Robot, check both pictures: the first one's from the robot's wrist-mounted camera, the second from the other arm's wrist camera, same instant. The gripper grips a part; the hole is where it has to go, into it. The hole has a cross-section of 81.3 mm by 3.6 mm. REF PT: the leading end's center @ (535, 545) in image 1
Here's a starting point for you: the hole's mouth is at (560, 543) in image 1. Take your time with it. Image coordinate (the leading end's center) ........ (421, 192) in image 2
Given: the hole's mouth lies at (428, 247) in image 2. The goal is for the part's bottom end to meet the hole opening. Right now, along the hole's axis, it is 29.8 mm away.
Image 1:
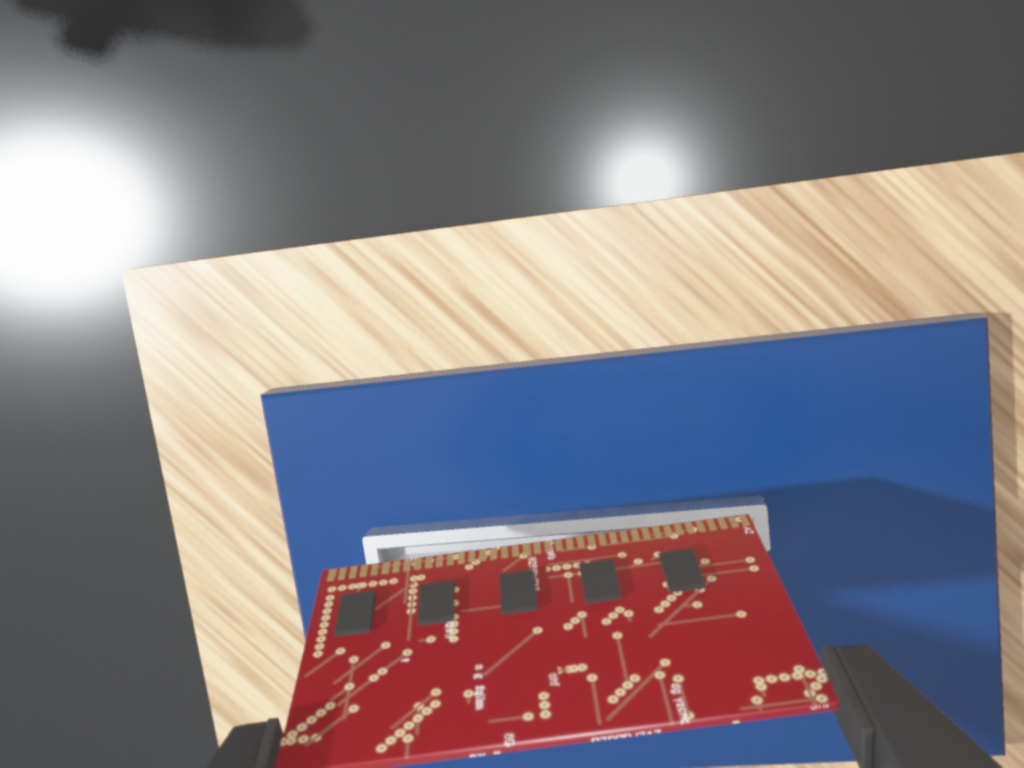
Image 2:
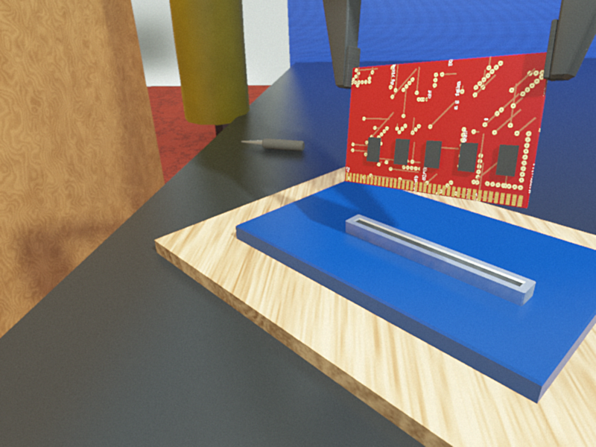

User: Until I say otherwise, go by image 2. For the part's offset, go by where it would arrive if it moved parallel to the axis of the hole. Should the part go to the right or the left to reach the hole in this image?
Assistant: The right
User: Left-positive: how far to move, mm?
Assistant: -4.9 mm
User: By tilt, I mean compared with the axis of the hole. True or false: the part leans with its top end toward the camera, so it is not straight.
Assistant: False
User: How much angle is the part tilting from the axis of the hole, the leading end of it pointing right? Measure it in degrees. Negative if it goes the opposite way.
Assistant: 0
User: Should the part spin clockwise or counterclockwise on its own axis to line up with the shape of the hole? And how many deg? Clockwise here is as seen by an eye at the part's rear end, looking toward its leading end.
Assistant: counterclockwise, 1°
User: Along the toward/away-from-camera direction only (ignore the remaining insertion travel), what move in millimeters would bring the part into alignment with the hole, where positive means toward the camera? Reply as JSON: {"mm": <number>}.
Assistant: {"mm": -10.2}
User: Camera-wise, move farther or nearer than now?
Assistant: Farther
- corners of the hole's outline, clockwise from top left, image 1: (379, 550), (751, 521), (752, 537), (381, 565)
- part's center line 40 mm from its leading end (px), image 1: (550, 698)
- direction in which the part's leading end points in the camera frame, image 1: [-0.04, -0.42, 0.91]
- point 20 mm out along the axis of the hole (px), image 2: (433, 205)
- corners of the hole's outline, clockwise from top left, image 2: (354, 220), (359, 218), (523, 282), (519, 285)
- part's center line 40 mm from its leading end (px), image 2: (433, 86)
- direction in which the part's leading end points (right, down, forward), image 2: [-0.05, 0.98, 0.21]
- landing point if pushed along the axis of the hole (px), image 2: (415, 257)
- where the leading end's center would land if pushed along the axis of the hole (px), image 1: (550, 494)
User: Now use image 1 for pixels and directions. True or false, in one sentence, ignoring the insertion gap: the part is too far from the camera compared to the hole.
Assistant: False, it is not too far from the camera.
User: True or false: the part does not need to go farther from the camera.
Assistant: False
